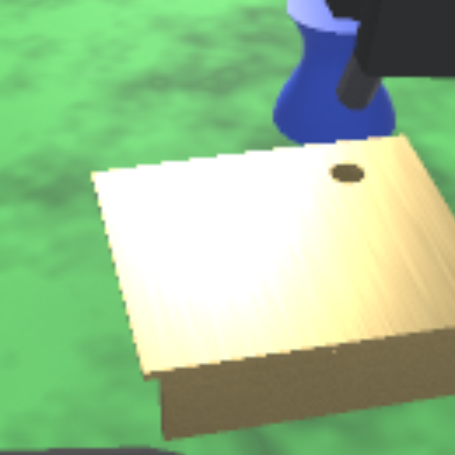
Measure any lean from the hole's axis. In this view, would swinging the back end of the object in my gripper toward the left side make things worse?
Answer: No
